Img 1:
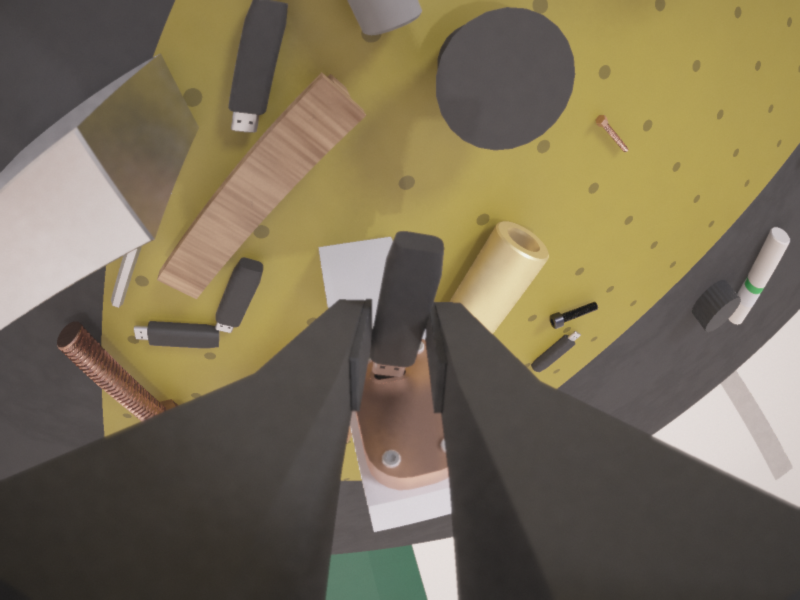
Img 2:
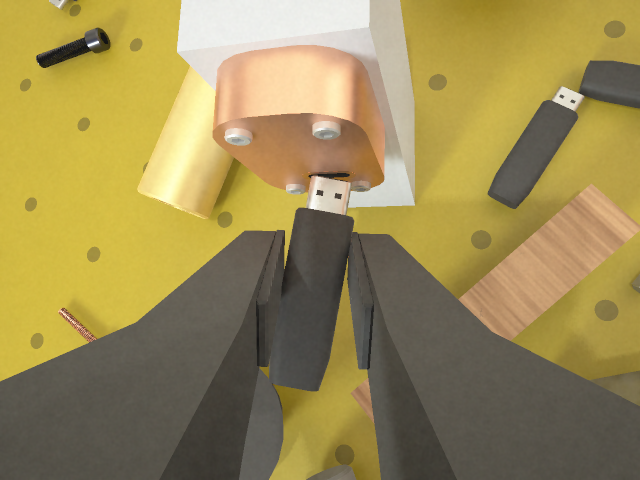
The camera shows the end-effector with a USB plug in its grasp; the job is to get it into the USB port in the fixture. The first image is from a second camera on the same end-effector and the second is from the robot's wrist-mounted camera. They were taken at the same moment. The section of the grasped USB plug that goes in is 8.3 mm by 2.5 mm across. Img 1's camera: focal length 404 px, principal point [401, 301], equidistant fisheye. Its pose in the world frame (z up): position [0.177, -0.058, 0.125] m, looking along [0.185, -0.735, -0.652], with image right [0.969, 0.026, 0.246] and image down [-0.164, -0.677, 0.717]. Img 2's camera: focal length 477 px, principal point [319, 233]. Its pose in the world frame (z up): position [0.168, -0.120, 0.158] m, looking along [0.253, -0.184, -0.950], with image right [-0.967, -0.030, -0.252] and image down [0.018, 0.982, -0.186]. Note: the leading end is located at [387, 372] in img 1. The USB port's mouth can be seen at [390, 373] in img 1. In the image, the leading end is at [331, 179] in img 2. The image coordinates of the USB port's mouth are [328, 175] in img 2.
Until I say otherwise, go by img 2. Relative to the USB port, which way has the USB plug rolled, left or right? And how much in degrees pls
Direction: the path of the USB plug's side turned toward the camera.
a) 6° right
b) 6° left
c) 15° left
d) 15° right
d
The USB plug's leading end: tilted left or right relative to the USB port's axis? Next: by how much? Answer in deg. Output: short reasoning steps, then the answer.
Leading end at [331, 179]
30 mm back along its center line: [304, 328]
If it were straight, that would be at [327, 332]
The difference has a component of 24.0 px left
At about 5.21 px/mm, that's 24.0 / 5.21 = 4.6 mm
Its rear end leans asin(4.6 / 30) = 9° that way, so its leading end points right
=> Right, 9°
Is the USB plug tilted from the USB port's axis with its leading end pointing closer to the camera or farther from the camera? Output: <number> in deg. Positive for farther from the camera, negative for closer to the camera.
-7
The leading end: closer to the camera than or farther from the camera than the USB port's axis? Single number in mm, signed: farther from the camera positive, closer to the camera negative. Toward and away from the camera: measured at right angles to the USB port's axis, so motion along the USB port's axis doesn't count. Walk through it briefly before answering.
Img 2: leading end at [331, 179], USB port at [328, 175]
Img 1: leading end at [387, 372], USB port at [390, 373]
Let g be the gap along the axis, d the offset away from img 2's camera, and s the offset to the right in img 2
s ≈ 0.6 mm
In img 2 it looks 0.7 mm out along the axis: 0.95 g + 0.3 d = 0.7
In img 1 it looks 0.3 mm out along the axis: 0.54 g + 0.84 d = 0.3
Solving: g = 0.8 mm, d = -0.1 mm
=> -0.1
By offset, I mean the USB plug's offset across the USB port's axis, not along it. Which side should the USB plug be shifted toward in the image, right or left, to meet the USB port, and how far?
Left, 0.6 mm
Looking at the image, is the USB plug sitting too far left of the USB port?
No
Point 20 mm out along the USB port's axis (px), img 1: [390, 325]
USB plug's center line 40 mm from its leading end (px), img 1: [419, 244]
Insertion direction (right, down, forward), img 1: [-0.03, 0.68, 0.74]
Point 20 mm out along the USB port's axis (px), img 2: [326, 275]
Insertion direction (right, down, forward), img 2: [0.03, -0.98, 0.18]
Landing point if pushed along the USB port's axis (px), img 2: [331, 175]
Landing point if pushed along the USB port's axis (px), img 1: [387, 373]
